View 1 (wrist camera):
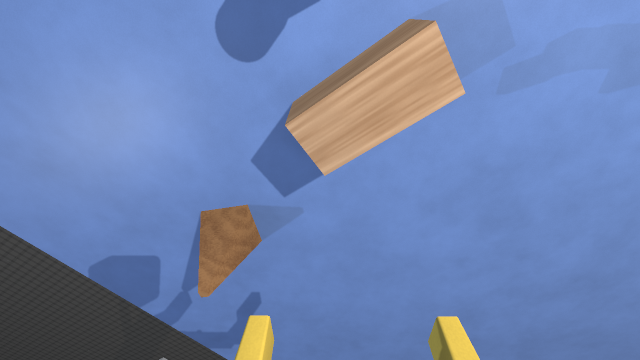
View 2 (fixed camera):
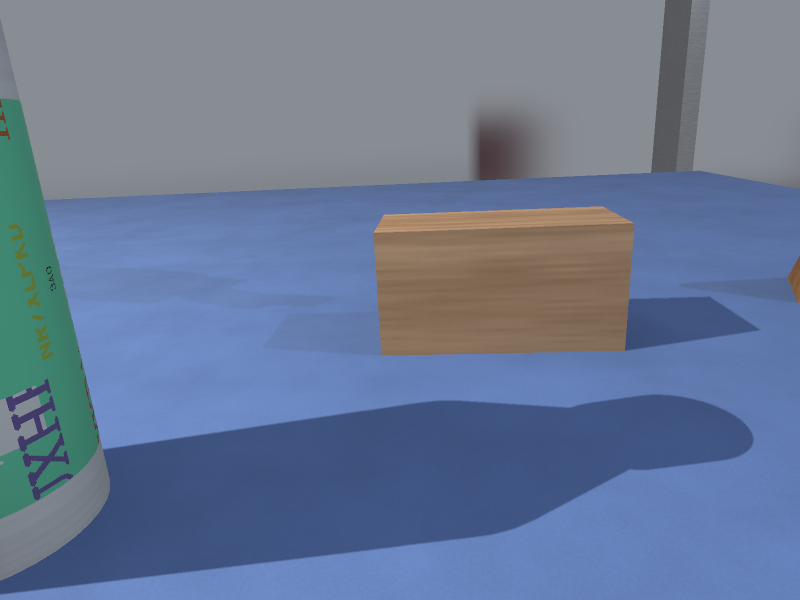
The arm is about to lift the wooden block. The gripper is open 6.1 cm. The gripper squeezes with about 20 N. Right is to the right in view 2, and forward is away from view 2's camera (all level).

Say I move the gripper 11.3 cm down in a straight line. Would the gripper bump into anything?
No
